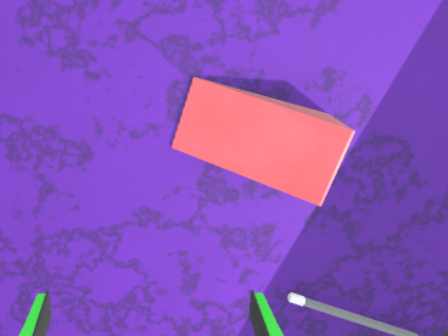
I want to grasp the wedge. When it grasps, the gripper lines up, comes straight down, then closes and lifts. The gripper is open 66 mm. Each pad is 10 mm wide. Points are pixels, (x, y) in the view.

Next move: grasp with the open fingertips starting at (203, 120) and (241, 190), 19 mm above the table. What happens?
It slips out of the fingers as they lift.
